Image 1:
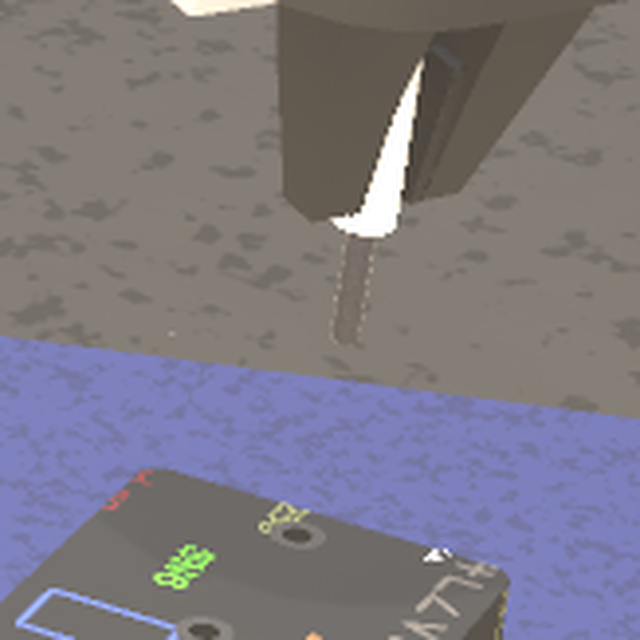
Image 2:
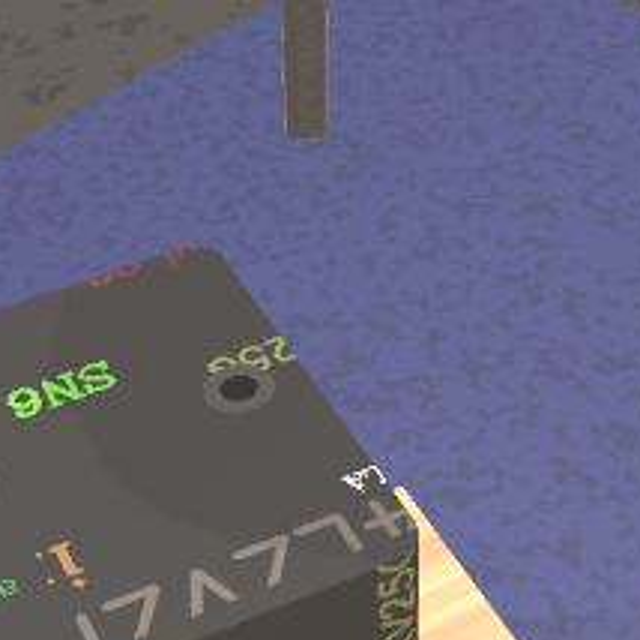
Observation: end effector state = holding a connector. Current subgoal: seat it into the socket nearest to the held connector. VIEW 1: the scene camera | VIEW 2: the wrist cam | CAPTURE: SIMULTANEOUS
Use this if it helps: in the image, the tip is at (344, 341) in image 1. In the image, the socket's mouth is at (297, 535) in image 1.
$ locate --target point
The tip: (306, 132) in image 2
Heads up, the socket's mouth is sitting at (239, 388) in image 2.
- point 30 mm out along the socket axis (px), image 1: (319, 342)
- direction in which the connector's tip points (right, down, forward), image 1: [-0.12, 0.88, 0.45]
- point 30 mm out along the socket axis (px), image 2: (202, 125)
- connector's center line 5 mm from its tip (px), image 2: (305, 81)
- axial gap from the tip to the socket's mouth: 26 mm
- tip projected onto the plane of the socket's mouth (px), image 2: (323, 356)
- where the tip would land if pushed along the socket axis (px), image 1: (324, 505)
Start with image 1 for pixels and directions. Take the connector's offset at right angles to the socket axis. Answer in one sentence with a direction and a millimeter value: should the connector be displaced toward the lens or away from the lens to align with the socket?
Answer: It should be displaced 10 mm toward the lens.
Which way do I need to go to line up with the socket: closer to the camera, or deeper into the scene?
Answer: Closer to the camera.
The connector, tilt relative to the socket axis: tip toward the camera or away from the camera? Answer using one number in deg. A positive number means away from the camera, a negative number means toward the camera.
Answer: -2
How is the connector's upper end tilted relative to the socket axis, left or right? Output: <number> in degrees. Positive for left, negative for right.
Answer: -2
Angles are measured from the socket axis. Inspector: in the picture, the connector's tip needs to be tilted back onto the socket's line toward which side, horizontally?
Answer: Right
